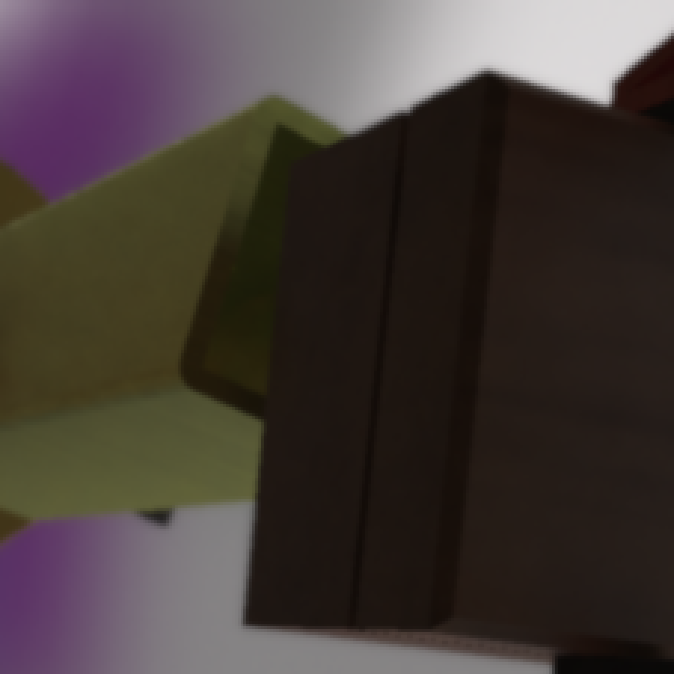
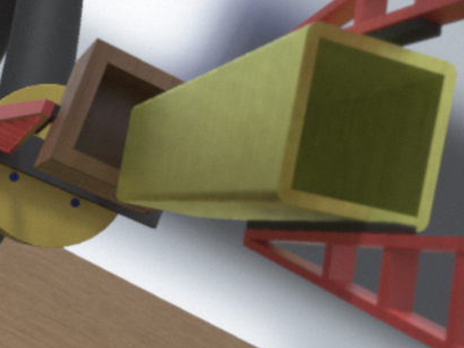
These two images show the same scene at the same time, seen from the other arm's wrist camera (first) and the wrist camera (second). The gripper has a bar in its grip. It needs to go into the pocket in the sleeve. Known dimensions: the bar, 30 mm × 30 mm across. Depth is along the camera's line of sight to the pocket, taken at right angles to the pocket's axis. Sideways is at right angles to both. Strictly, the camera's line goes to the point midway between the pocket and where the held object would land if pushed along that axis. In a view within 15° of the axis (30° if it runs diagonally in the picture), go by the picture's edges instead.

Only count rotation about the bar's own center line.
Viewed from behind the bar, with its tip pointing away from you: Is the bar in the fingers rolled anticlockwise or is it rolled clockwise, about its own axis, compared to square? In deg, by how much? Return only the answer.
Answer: clockwise, 2.7°

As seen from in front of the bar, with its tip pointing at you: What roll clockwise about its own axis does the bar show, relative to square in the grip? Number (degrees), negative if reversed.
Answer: -2.7

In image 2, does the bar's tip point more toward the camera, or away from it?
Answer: away

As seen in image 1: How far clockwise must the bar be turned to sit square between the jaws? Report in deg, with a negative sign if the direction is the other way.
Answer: 2.7

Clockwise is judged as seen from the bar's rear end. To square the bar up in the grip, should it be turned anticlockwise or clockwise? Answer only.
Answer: anticlockwise
